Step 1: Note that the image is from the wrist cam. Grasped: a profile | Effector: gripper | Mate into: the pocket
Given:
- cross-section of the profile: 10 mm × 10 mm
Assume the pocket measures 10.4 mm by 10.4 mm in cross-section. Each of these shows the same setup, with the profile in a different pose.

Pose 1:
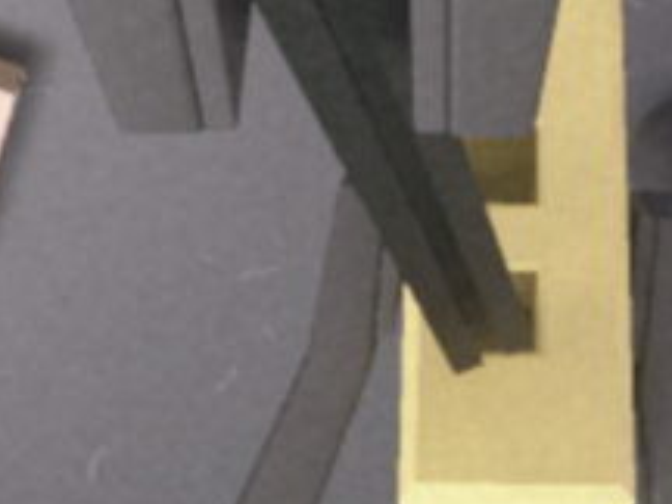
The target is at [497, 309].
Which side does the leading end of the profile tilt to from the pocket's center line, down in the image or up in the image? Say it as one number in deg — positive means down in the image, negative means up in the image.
4
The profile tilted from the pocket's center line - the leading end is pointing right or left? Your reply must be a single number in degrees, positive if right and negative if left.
8

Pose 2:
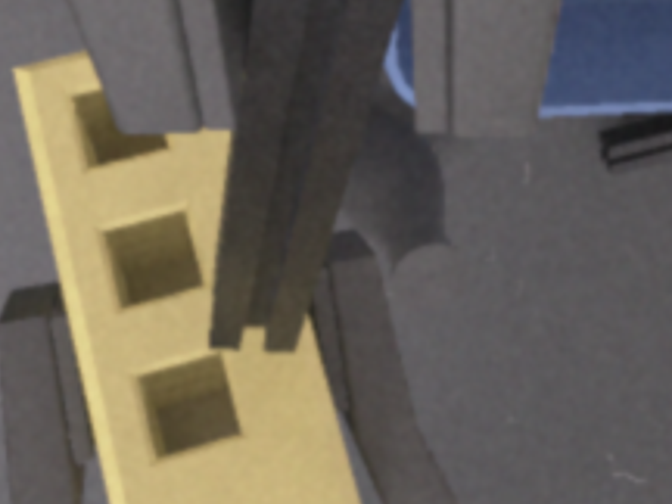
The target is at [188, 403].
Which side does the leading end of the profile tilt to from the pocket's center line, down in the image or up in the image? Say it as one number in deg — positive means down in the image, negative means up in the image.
2
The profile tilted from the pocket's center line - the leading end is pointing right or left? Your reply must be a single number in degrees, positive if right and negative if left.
-7
